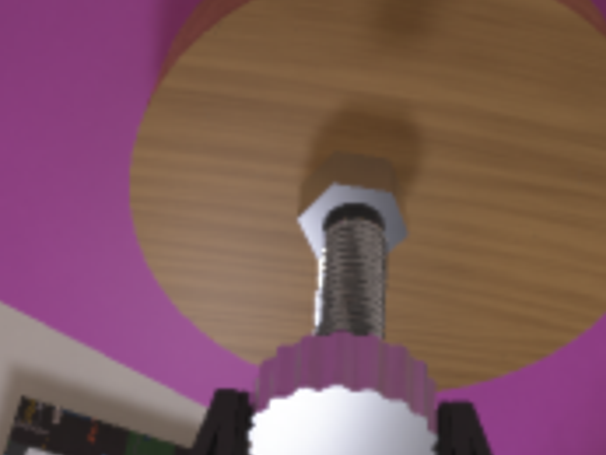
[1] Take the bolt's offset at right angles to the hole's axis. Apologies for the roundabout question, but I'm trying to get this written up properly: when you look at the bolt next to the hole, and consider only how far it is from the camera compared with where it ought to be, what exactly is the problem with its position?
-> It's too close to the camera
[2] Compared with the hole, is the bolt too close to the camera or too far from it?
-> Too close
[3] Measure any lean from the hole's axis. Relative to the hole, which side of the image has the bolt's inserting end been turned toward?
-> Right
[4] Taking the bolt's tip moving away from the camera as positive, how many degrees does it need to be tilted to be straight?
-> 3°
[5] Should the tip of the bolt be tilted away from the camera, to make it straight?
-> Yes
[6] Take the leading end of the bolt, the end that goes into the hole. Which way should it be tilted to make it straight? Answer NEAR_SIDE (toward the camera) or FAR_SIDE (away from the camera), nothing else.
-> FAR_SIDE
